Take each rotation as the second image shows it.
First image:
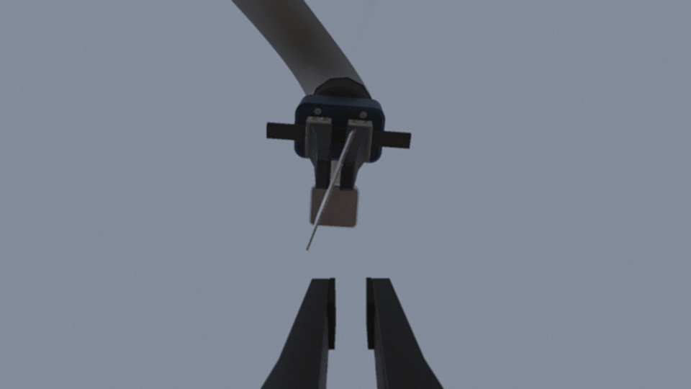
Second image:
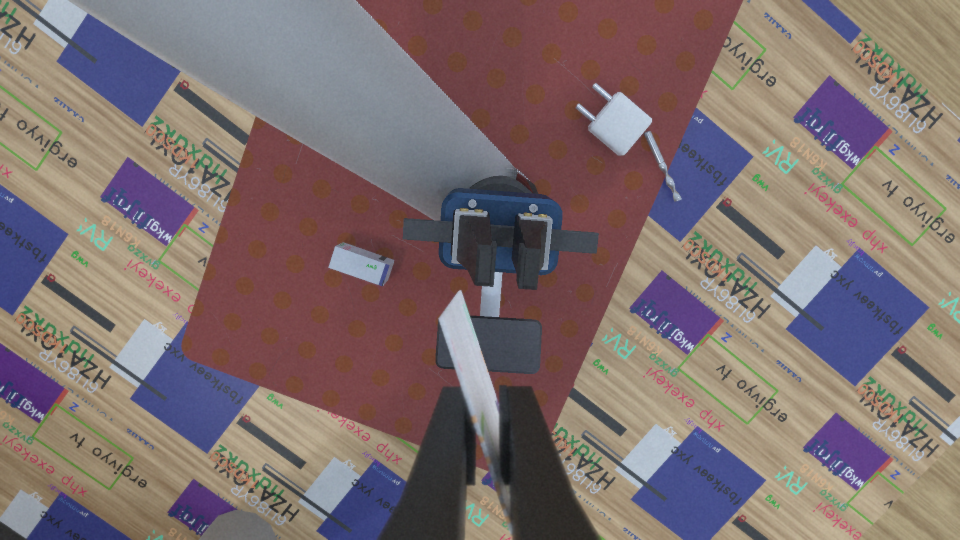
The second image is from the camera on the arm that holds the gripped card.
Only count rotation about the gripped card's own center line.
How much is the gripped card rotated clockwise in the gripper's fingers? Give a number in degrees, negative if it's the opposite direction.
-17.8
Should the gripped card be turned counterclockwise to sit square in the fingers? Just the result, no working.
no
